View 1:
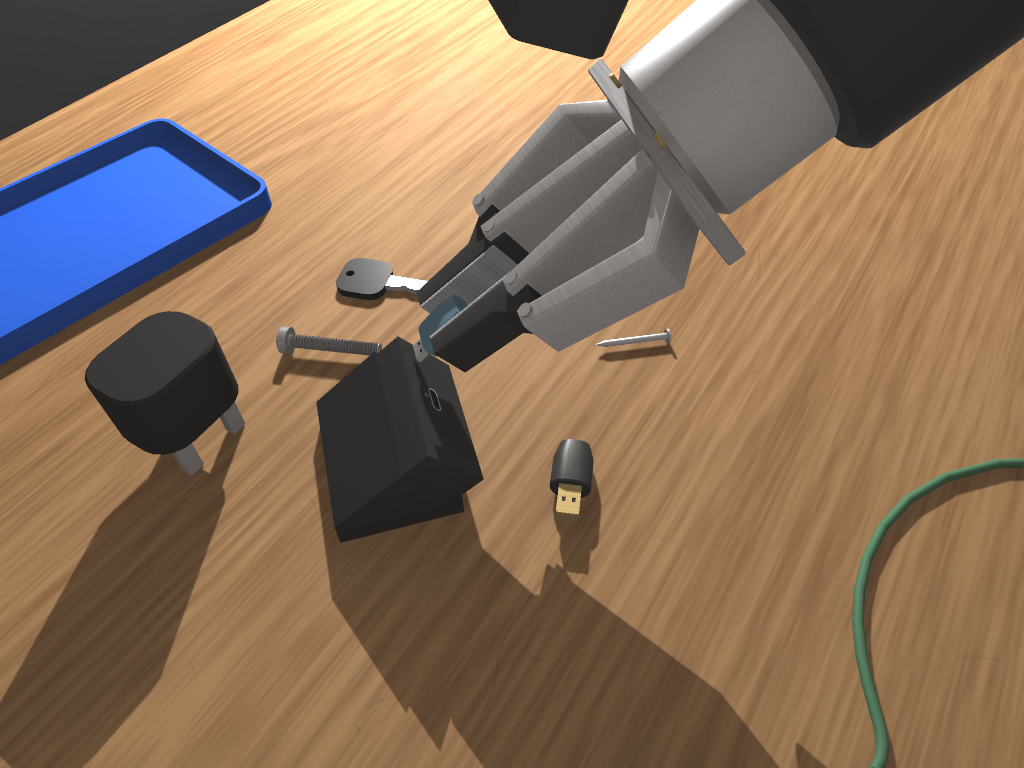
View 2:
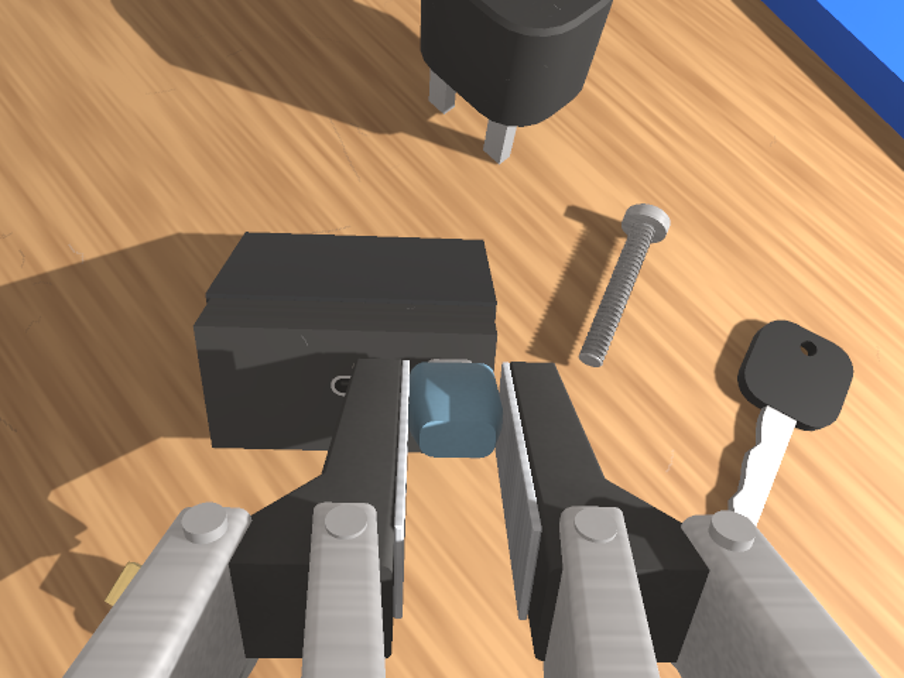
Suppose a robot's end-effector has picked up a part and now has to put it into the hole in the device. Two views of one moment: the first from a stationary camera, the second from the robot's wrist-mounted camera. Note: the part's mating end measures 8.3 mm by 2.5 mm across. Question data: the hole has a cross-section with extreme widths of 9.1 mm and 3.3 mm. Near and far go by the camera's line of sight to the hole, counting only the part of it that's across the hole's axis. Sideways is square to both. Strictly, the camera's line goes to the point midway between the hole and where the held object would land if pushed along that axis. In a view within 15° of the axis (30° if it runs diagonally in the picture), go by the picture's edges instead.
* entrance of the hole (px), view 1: (434, 399)
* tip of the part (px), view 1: (417, 354)
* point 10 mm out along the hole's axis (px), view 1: (455, 383)
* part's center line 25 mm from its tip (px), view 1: (460, 308)
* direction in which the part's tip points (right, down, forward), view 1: [-0.66, 0.61, 0.44]
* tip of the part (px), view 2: (450, 365)
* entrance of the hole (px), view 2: (358, 386)
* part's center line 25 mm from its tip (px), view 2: (457, 436)
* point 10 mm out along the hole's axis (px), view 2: (353, 418)
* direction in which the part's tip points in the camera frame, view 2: [-0.02, -0.38, 0.93]
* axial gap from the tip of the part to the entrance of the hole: 2.5 mm
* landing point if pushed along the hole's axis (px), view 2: (449, 357)
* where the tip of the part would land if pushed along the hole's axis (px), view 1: (412, 358)

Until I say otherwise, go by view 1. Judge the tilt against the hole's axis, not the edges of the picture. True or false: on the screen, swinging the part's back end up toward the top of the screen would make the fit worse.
True

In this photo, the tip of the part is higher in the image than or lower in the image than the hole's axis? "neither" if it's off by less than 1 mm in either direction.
higher

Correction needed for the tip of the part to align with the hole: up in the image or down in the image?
down

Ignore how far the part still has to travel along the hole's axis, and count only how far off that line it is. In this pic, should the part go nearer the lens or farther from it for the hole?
Nearer

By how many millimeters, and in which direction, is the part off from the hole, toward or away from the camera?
7.5 mm away from the camera

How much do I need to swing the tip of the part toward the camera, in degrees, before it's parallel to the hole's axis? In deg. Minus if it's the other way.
5

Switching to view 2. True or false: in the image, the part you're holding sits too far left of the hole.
False

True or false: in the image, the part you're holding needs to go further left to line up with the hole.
True

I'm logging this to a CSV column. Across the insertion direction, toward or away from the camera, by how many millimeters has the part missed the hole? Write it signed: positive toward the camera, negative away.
7.2

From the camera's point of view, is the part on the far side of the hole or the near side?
The near side
